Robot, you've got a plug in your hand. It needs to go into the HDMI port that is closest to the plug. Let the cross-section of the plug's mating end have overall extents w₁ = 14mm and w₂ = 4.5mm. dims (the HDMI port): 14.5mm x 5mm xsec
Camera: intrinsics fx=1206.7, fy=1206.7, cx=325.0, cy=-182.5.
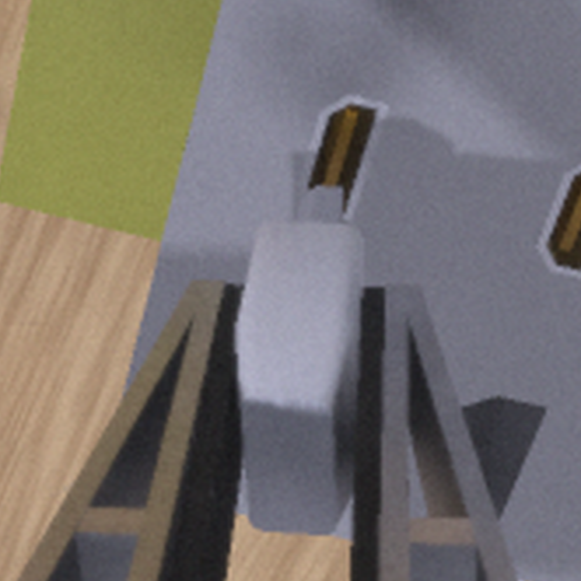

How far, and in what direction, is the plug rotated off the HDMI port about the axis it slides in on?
16 degrees counterclockwise
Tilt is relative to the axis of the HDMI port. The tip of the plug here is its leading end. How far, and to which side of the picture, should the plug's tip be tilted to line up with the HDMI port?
2° to the left
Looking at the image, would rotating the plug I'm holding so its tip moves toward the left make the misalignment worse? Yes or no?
No
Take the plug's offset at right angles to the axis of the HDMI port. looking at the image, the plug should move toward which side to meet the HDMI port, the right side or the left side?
the right side
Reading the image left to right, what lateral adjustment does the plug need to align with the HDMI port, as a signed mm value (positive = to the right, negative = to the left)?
+1.0 mm
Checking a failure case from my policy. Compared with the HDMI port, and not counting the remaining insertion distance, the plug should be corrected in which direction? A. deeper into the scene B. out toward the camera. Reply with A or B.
B
